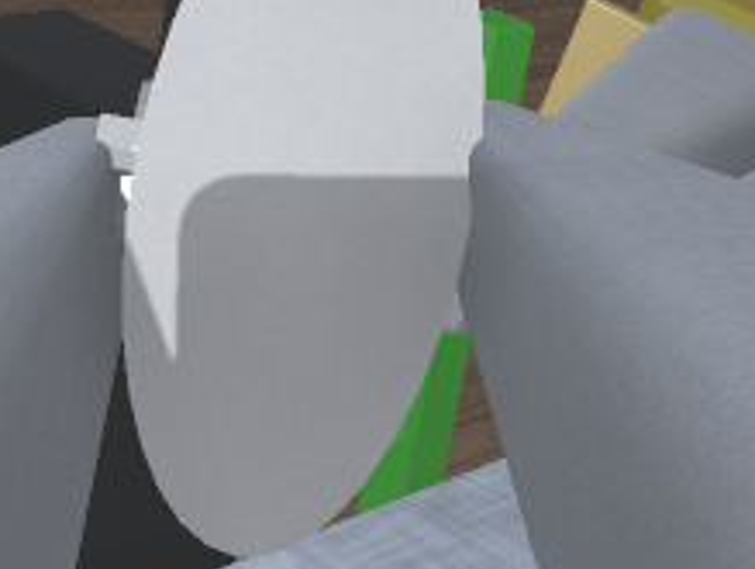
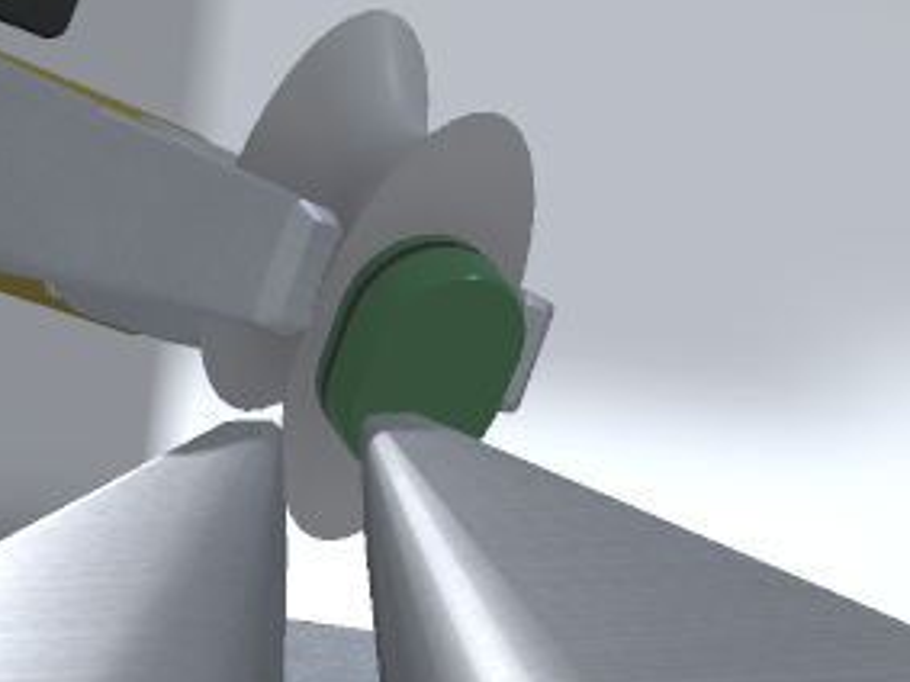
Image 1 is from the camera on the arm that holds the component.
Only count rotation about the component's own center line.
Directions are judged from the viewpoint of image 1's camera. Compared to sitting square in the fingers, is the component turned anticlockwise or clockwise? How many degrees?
Clockwise, 12.9°
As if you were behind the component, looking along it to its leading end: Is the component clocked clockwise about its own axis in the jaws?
Yes
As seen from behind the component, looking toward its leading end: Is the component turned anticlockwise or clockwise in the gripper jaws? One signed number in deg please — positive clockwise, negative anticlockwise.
12.9
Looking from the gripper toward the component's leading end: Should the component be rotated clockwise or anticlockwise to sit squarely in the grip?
Anticlockwise
